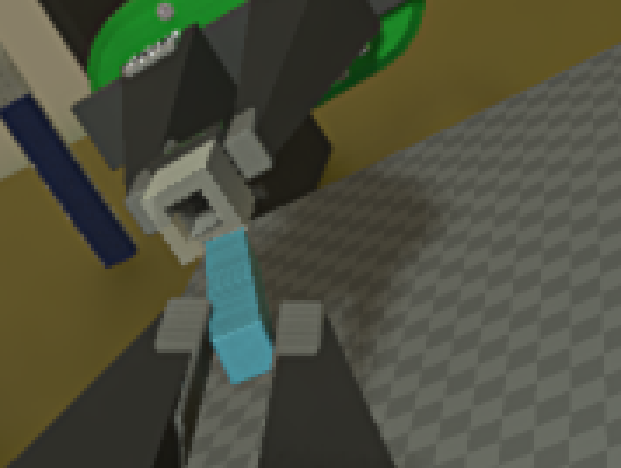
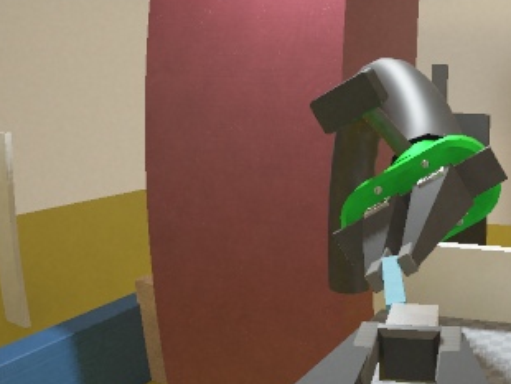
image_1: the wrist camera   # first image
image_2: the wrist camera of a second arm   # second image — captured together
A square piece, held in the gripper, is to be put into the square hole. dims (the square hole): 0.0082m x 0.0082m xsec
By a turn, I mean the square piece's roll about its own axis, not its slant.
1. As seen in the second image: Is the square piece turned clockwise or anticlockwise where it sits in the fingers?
Clockwise
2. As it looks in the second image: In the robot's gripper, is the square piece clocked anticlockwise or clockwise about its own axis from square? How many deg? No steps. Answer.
Clockwise, 22 degrees
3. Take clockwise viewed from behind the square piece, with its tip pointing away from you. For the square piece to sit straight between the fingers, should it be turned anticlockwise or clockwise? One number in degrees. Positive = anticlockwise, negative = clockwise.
-22
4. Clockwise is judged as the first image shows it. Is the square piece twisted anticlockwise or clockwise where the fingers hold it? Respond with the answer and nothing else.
Anticlockwise
